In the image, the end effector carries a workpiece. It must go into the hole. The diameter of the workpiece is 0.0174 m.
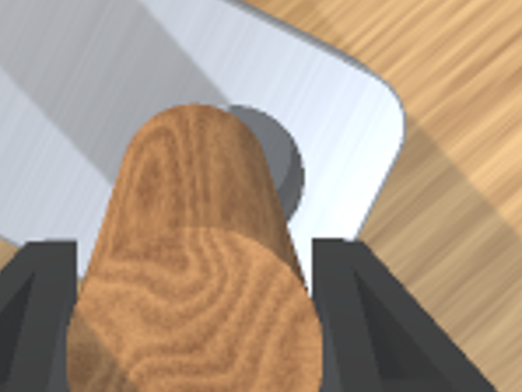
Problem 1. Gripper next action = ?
Shift the workpiece 4.6 mm to the right and 1.0 mm toward the bottom of the picture. Then guide it straight in.
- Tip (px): [194, 177]
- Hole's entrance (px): [232, 177]
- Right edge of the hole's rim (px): [304, 177]
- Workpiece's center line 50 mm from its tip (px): [194, 242]
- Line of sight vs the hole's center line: 6.8°
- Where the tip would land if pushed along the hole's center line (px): [194, 169]
